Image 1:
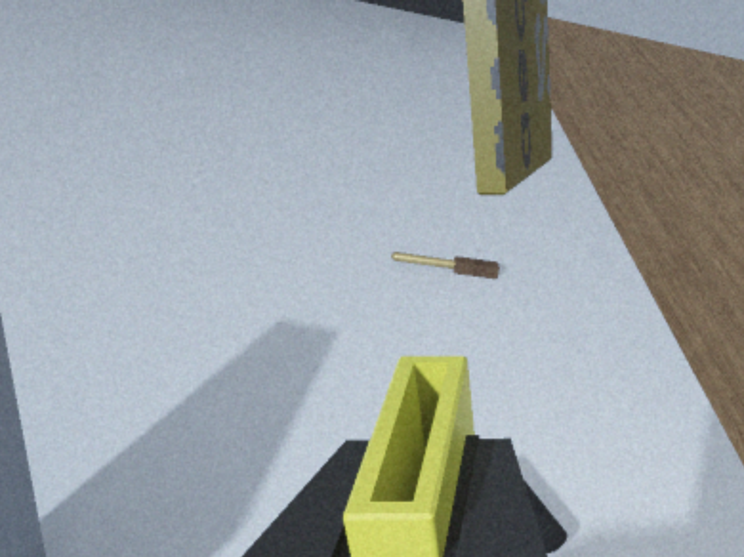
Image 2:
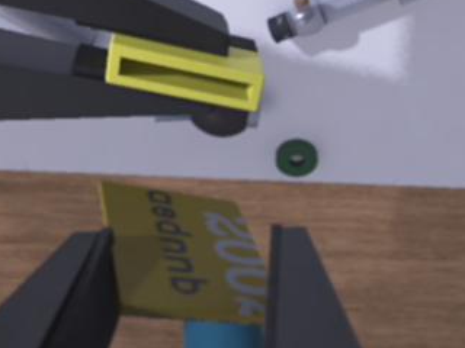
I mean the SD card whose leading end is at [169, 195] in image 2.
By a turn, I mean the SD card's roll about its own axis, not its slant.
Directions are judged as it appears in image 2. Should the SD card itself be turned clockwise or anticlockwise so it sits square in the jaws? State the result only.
Anticlockwise

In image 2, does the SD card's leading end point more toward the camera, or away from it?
Away

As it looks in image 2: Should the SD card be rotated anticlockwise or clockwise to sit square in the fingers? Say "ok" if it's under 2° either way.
Anticlockwise
